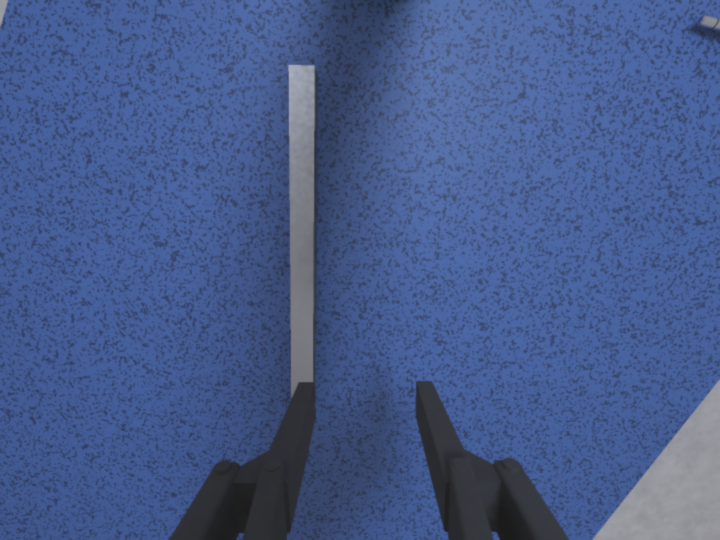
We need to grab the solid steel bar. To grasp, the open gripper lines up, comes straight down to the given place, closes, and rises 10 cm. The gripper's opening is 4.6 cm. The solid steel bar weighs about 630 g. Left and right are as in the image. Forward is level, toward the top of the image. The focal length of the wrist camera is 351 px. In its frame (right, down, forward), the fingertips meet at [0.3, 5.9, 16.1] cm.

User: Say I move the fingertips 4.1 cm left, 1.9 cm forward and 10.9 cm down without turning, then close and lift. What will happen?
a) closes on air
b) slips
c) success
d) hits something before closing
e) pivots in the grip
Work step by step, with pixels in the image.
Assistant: Open fingertips: [279, 296] and [340, 295]
Their height above the table: 1.3 cm
Way in: clear.
The fingers overlap it by 0.5 cm from their tips.
Width at the pads: 1.6 cm
Once gripped, the pads press on it head-on.
Weight: about 630 g
Center of mass: [303, 258], 2.9 cm horizontally from the middle of where it's gripped
The pads can hold that.
Answer: c

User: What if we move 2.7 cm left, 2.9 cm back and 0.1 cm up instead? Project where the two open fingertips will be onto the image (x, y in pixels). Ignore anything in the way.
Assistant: [259, 456] and [356, 455]

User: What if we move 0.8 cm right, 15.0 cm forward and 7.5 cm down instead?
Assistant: [340, 96] and [419, 94]
